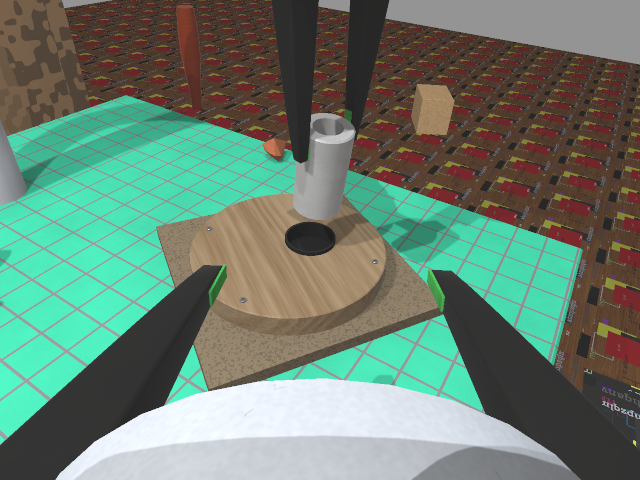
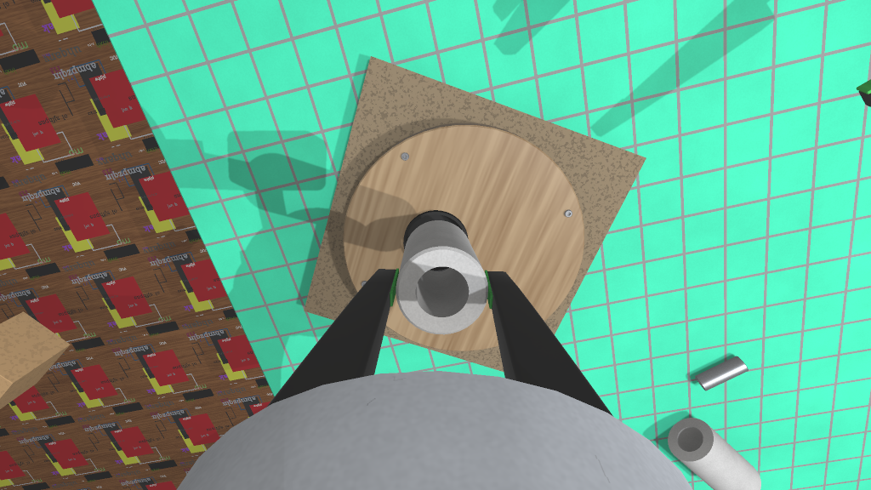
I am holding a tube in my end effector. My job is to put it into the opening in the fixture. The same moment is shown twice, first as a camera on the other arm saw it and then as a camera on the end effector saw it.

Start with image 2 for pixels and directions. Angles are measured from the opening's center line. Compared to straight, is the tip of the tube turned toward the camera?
No

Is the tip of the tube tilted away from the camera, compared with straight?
Yes

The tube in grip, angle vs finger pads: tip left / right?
Left

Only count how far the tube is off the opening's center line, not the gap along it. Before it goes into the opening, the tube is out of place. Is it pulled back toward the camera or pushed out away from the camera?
Pulled back

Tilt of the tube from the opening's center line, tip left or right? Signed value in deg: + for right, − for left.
-2

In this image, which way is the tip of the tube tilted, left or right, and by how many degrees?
Left, 2 degrees
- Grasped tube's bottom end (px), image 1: (316, 203)
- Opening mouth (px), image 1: (310, 236)
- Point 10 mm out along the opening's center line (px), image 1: (310, 225)
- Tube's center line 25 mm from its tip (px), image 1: (321, 174)
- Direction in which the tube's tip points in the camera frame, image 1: [-0.12, 0.70, 0.71]
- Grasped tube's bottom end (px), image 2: (438, 253)
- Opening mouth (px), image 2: (435, 243)
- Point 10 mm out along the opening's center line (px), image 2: (435, 249)
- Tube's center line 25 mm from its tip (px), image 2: (439, 266)
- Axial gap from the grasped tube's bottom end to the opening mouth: 33.9 mm
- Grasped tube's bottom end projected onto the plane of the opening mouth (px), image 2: (438, 231)
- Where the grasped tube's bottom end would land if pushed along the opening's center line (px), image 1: (314, 241)

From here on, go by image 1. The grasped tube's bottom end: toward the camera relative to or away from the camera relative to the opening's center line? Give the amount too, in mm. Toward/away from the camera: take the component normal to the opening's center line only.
6.2 mm toward

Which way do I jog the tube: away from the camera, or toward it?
away

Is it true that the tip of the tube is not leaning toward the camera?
Yes

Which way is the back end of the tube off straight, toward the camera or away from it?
Toward the camera, by 7°.
